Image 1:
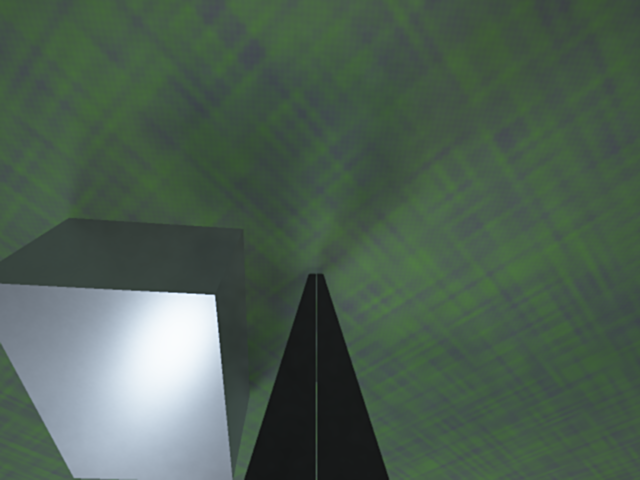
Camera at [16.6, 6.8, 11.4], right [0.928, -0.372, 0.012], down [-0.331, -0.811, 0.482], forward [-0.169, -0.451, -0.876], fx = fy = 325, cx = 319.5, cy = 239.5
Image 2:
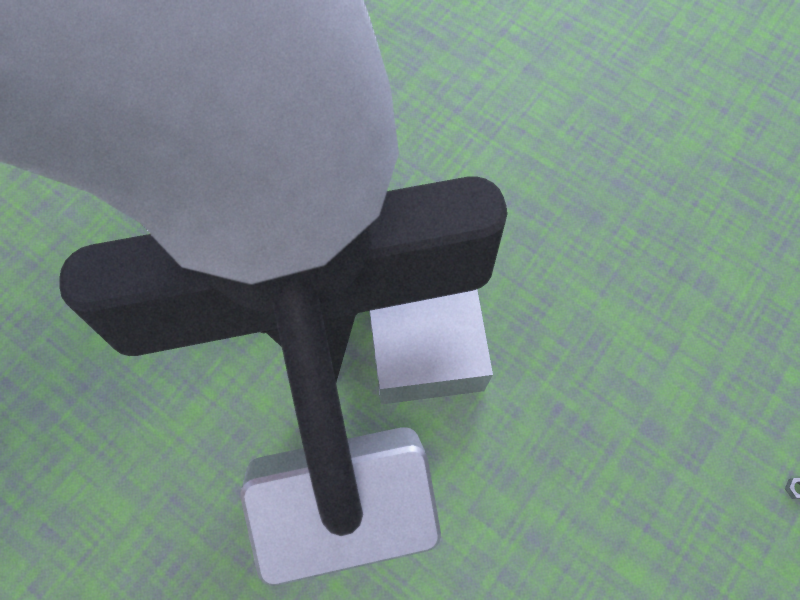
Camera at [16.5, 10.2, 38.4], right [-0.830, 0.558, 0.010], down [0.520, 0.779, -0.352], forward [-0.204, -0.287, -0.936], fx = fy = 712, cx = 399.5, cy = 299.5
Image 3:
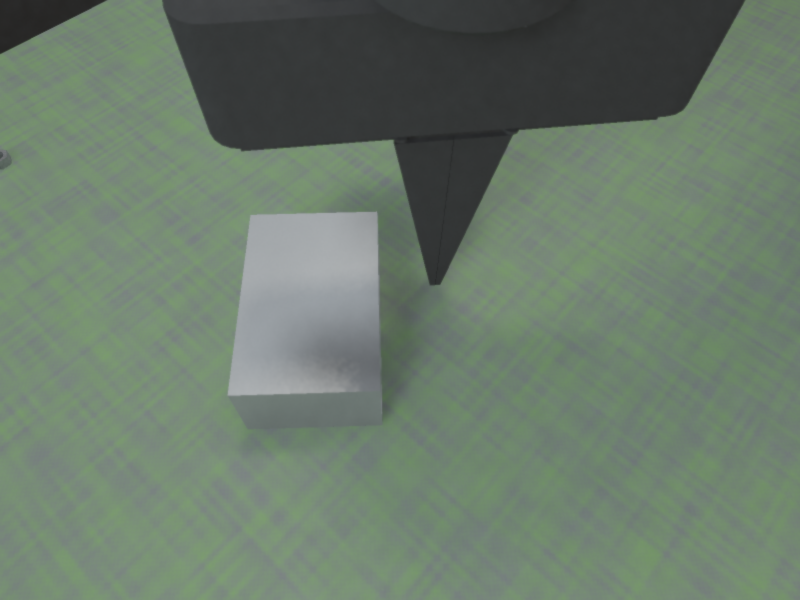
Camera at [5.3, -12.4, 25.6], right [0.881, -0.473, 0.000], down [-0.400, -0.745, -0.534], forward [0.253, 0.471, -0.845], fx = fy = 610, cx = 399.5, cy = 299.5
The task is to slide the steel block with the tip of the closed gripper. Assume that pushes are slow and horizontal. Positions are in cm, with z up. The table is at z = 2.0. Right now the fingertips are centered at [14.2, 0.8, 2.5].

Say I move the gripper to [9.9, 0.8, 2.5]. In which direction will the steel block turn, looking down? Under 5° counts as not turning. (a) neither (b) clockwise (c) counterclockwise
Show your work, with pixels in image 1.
The push goes from [316, 282] to [206, 319].
In image 1, it goes mostly left.
The center of mass is at [155, 357]. Projected to the push's height, it's at [169, 332].
The push's line passes through the center of mass.
Pushing left, through the center of mass, slides it with almost no turn.
Answer: a

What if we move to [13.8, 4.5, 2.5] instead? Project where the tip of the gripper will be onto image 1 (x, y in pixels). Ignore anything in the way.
[255, 189]
